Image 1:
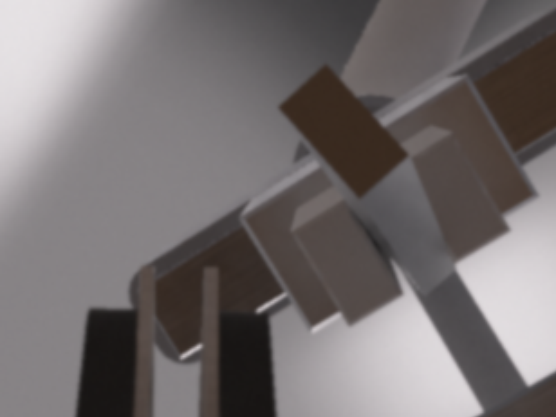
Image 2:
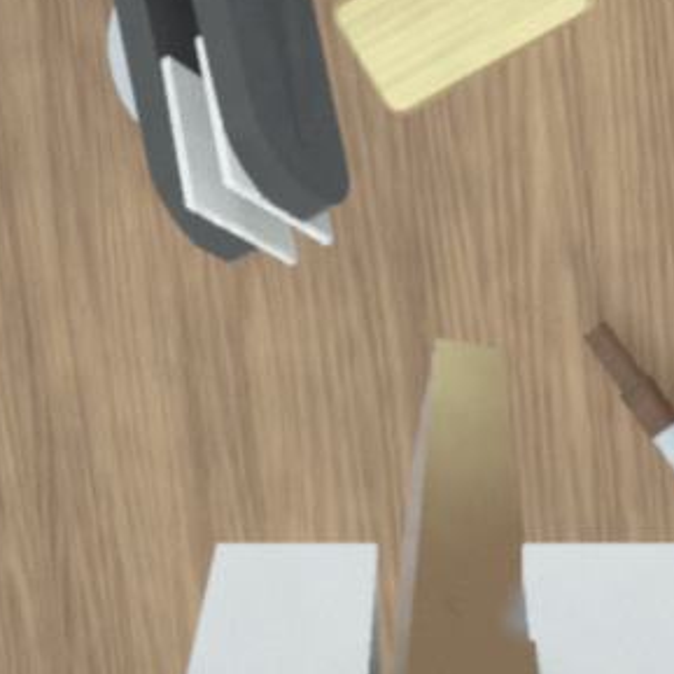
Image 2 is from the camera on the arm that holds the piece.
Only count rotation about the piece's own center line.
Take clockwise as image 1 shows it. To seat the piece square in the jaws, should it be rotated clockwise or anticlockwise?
clockwise

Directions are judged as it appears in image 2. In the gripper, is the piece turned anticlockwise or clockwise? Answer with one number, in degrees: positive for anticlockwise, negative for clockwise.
-10

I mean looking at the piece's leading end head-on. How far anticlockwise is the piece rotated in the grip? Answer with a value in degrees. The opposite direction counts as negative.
10

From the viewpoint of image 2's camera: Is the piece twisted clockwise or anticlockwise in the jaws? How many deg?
clockwise, 10 degrees
